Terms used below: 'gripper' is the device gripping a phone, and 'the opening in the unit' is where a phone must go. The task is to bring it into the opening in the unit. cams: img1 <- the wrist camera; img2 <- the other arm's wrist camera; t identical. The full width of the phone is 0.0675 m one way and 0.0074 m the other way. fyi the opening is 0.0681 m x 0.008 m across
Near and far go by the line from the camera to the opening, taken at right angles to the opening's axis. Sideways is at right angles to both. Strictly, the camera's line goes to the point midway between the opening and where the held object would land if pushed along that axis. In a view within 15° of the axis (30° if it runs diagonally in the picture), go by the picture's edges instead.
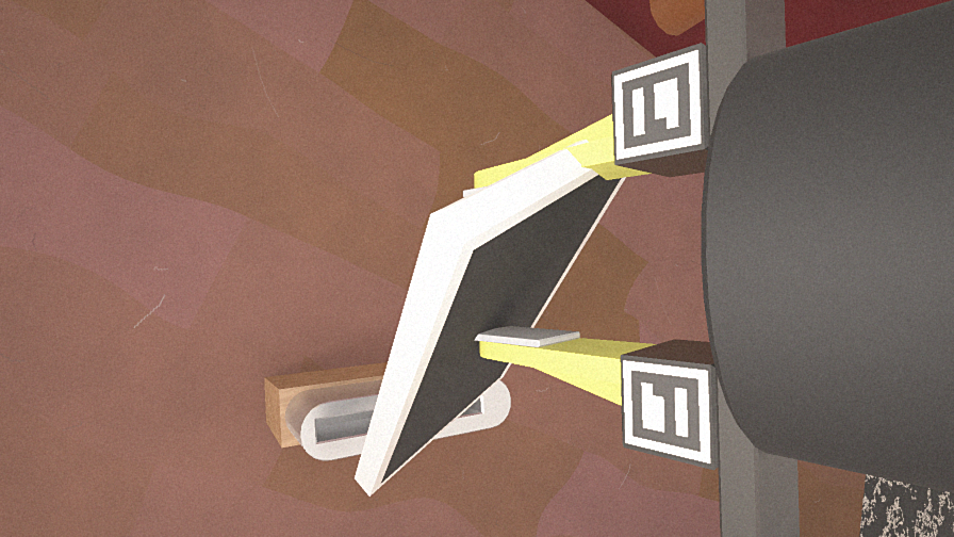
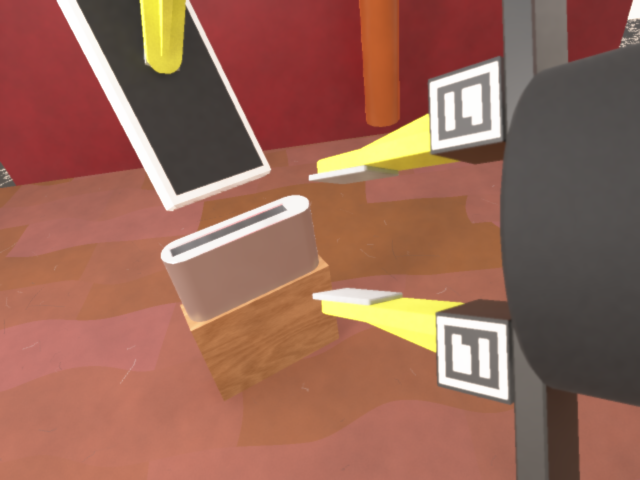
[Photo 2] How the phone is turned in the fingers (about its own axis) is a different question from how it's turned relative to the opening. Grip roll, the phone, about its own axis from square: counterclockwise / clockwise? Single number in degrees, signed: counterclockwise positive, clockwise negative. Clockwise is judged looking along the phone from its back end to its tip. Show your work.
Across its tip, its midline runs from x=173, y=209 to x=266, y=174
Square in the fingers, that would run from x=166, y=216 to x=279, y=166
So it's rolled about 31° counterclockwise
Answer: 31

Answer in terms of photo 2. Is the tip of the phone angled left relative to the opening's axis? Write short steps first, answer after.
Tip at x=225, y=190
50 mm back along its center line: x=181, y=101
If it were straight, that would be at x=196, y=95
The difference has a component of 17.6 px left
At about 2.11 px/mm, that's 17.6 / 2.11 = 8.3 mm
Its back end leans asin(8.3 / 50) = 10° that way, so its tip points right
Answer: no

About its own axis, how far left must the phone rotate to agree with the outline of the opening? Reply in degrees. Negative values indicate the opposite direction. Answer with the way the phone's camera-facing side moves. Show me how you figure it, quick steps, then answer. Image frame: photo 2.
Across its tip, its midline runs from x=173, y=209 to x=266, y=174
Matched to the opening, that would run from x=166, y=216 to x=279, y=166
So it's rolled about 29° right
Answer: 29

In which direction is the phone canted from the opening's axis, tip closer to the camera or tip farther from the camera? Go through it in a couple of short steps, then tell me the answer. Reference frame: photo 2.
If it were straight, the phone would be seen about 62° from end-on
It's seen about 96° from end-on
Its back end leans 96 - 62 = 34° farther from the camera, so its tip points closer to the camera
Answer: closer
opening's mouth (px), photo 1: x=405, y=415
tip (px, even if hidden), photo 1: x=436, y=423
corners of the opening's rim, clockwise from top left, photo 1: x=316, y=420, x=480, y=392, x=482, y=412, x=317, y=442
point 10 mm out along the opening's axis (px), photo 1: x=414, y=419
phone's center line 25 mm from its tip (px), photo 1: x=453, y=389
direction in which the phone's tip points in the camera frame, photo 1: [-0.27, 0.65, 0.71]
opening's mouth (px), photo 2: x=230, y=228
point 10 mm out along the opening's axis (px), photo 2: x=226, y=213
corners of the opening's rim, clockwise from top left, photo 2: x=169, y=248, x=281, y=203, x=287, y=209, x=172, y=256
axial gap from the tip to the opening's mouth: 23.6 mm
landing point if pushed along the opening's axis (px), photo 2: x=236, y=226
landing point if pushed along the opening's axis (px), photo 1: x=413, y=414
